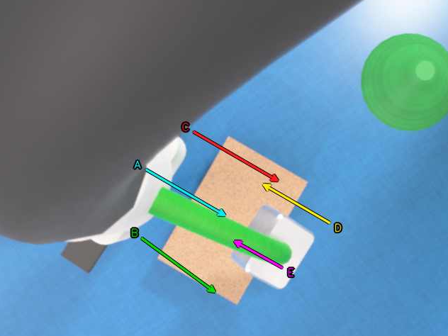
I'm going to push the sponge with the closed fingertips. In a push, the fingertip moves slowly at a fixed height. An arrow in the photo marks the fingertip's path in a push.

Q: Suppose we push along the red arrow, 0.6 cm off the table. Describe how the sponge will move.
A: It slides, and turns clockwise by about 35° (seen from above).
